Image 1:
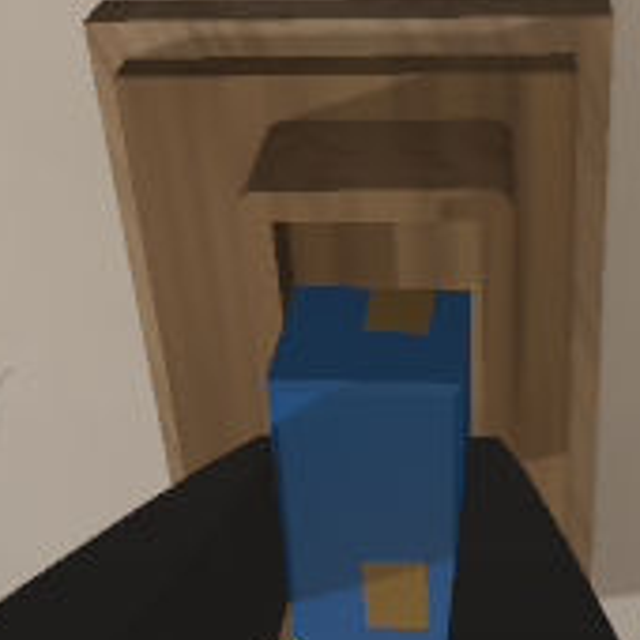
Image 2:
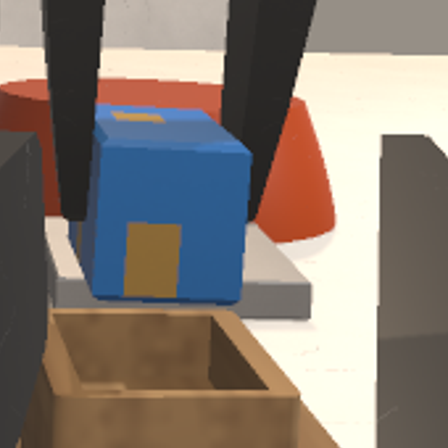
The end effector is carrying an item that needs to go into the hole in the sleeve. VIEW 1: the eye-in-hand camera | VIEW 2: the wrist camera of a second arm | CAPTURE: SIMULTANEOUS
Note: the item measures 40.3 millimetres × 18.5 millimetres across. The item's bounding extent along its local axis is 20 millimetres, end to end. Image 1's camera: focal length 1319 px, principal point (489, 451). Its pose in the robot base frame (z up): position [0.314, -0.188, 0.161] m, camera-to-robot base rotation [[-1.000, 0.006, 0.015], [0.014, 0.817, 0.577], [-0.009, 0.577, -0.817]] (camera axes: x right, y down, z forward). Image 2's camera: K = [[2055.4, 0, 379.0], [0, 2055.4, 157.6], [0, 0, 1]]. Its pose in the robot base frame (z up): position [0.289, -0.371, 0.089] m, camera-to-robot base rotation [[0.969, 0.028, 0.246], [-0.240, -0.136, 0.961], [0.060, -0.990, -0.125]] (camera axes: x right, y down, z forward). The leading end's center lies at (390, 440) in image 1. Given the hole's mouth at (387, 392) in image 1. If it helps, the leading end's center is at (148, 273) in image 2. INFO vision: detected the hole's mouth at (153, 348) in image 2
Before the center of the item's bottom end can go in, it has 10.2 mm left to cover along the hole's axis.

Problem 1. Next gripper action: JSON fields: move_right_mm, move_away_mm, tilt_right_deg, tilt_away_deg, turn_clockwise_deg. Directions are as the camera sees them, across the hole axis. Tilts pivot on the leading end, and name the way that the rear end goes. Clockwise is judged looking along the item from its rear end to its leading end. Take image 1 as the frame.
{"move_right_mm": -1.1, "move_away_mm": 0.2, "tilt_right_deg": 1, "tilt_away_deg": 0, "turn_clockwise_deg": -1}
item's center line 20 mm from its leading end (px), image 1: (372, 552)
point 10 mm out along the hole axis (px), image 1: (381, 439)
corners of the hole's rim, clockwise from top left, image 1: (271, 222), (480, 220), (486, 537), (308, 538)
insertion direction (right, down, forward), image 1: [0.01, -0.58, 0.82]
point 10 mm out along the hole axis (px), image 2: (156, 275)
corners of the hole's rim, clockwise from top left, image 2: (51, 313), (211, 314), (269, 389), (83, 389)
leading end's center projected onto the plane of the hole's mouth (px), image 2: (144, 348)
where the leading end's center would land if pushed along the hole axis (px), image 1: (396, 392)

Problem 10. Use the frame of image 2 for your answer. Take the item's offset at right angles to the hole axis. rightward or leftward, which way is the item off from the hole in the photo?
leftward

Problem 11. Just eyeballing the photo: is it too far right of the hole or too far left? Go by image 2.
It's too far left.
